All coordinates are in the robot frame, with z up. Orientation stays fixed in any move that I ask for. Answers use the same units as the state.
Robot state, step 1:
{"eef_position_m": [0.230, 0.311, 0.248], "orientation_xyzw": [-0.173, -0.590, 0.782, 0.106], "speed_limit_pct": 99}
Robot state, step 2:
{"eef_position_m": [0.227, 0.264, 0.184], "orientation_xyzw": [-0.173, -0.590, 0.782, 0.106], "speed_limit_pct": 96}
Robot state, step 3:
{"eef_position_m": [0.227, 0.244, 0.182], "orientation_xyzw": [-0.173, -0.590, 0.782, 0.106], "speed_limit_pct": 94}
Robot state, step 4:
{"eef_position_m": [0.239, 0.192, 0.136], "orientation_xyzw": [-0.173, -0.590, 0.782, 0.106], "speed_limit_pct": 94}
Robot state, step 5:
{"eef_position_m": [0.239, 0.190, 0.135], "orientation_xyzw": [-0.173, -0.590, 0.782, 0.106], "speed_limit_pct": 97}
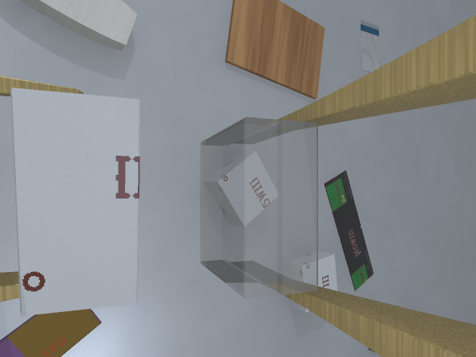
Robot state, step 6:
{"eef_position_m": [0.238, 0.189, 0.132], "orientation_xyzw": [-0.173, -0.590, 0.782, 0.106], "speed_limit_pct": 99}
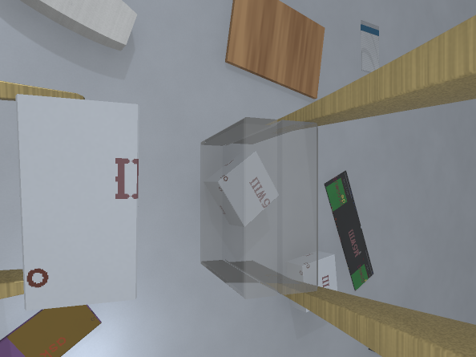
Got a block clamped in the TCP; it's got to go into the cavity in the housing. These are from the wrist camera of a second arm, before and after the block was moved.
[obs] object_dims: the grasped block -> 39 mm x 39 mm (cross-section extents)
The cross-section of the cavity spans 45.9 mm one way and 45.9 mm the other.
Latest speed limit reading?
99%
